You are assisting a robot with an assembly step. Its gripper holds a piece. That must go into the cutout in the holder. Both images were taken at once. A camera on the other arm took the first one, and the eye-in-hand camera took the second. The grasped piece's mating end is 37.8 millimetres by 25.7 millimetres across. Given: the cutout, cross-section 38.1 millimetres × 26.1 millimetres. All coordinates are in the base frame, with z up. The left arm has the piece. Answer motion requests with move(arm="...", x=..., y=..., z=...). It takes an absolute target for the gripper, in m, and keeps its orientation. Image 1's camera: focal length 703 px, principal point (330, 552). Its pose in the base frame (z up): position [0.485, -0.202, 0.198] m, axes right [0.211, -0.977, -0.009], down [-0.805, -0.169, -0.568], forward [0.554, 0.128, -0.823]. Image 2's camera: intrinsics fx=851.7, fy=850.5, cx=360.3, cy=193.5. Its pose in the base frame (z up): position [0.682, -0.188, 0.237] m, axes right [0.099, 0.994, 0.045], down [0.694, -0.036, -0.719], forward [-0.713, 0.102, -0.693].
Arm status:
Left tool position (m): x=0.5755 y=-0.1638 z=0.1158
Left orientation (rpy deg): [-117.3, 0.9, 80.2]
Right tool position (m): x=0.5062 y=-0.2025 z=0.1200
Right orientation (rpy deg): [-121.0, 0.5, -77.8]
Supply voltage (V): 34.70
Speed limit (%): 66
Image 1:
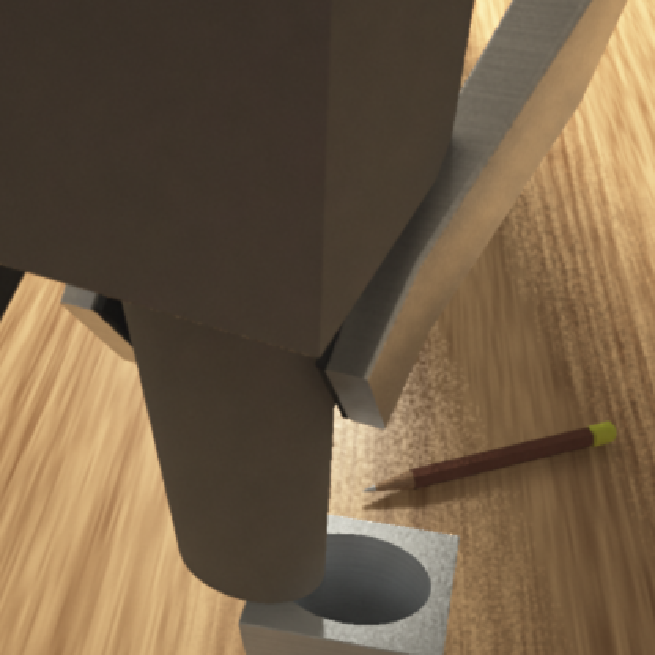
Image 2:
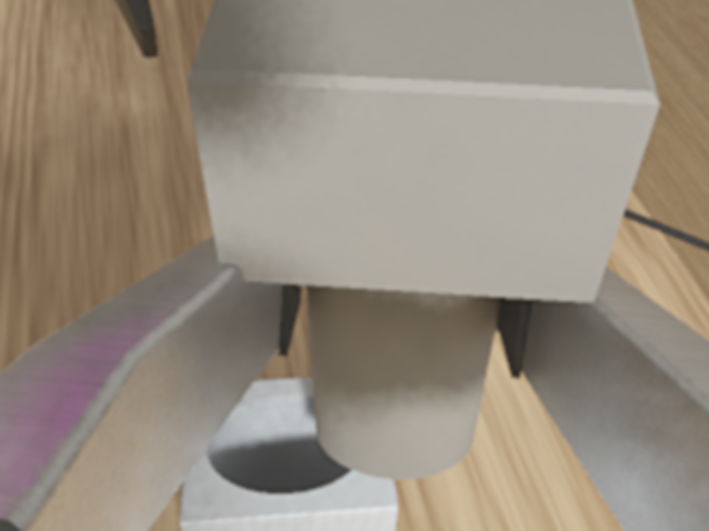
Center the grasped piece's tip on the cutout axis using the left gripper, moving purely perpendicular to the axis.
move(arm="left", x=0.5759, y=-0.1893, z=0.1158)
